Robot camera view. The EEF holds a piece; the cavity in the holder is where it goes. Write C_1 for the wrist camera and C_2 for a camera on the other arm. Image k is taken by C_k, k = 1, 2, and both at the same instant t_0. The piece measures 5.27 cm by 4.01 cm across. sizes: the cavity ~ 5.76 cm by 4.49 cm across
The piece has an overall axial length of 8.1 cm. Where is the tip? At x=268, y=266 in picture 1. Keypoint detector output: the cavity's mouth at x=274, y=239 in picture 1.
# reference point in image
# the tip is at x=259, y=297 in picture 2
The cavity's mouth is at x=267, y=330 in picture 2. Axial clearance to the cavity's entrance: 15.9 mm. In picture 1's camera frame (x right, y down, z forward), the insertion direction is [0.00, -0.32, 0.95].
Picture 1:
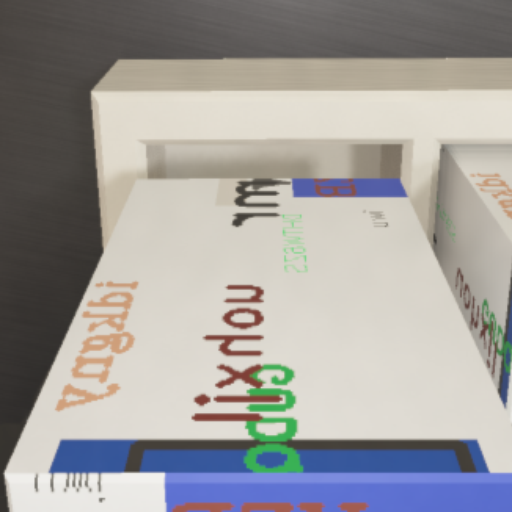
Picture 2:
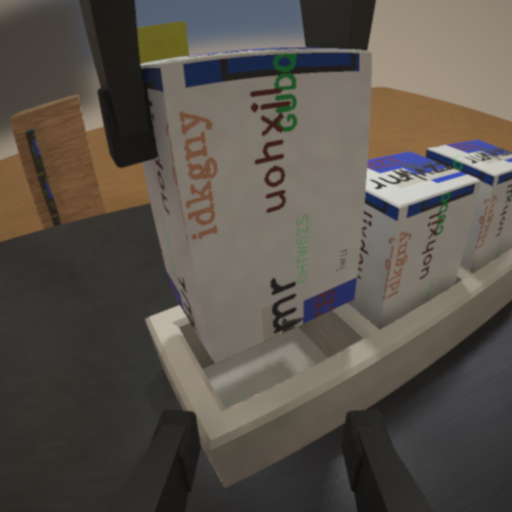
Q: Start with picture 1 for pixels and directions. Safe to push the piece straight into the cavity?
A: Yes. It's lined up and straight, so push it straight in.
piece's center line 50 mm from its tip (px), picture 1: x=268, y=429
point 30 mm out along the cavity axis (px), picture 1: x=275, y=308
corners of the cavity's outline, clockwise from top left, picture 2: x=177, y=323, x=298, y=275, x=364, y=335, x=224, y=405
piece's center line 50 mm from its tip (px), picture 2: x=248, y=160
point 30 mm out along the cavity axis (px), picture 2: x=263, y=265
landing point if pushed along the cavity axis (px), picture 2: x=262, y=329
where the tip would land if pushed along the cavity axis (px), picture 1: x=268, y=233
